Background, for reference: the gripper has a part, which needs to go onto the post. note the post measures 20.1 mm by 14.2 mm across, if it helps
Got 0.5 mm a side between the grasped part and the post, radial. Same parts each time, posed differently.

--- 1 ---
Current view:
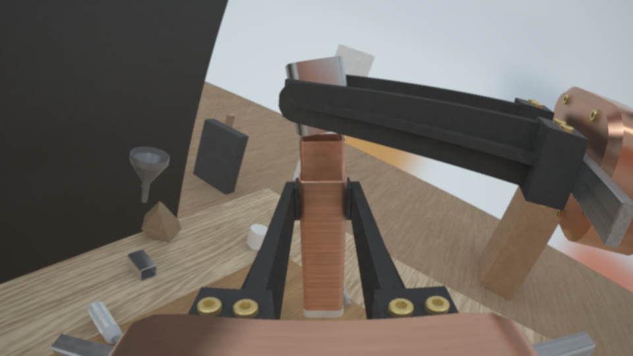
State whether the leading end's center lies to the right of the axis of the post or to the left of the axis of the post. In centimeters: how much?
Right, 0.09 cm
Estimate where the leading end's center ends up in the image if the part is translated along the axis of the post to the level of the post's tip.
(324, 136)

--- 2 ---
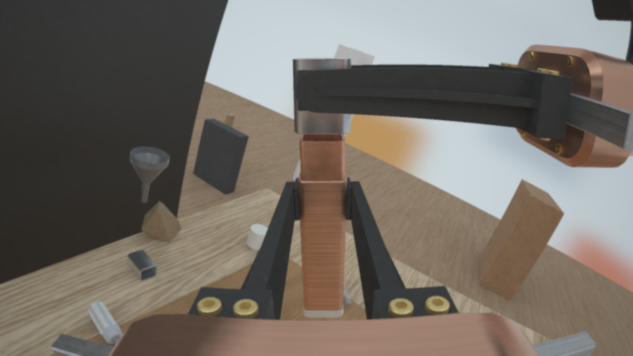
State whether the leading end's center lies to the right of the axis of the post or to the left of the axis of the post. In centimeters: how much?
0.00 cm
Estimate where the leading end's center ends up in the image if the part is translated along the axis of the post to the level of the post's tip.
(322, 137)

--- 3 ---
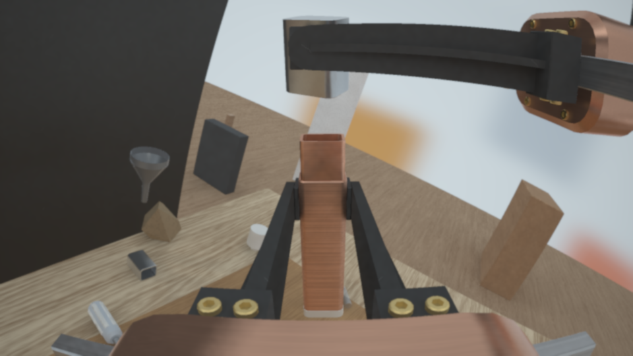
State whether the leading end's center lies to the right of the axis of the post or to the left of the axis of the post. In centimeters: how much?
Left, 0.21 cm
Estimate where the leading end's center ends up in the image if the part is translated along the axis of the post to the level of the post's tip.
(317, 137)

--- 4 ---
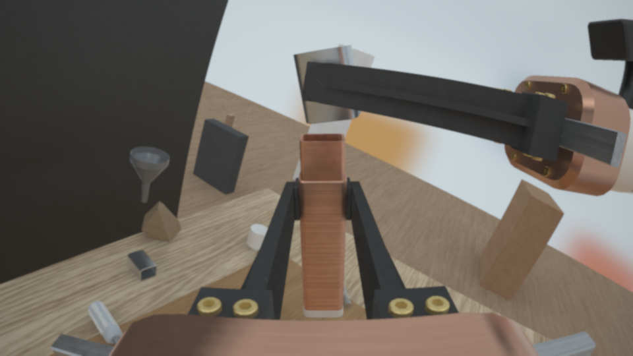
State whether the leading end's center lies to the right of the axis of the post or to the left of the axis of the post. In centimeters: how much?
Right, 0.55 cm
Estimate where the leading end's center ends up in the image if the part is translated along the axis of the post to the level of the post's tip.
(334, 133)

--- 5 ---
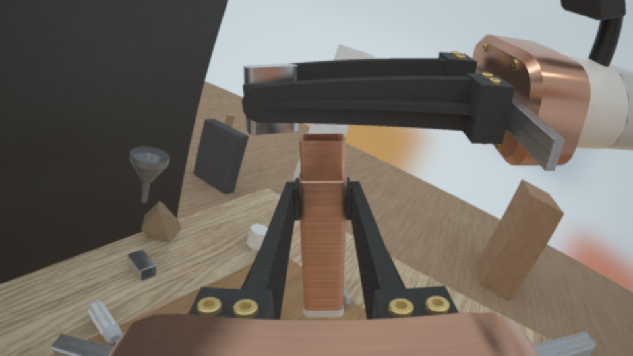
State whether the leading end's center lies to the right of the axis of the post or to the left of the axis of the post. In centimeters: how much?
Left, 2.40 cm
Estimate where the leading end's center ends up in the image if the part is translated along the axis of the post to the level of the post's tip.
(271, 130)

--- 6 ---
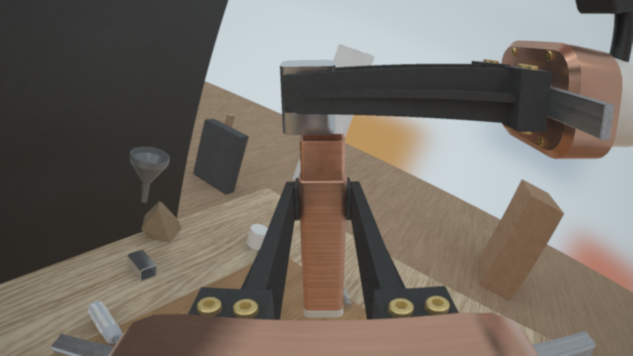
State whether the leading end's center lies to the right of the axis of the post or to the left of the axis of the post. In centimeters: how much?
Left, 0.61 cm
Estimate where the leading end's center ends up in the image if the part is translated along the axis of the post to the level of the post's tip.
(309, 131)
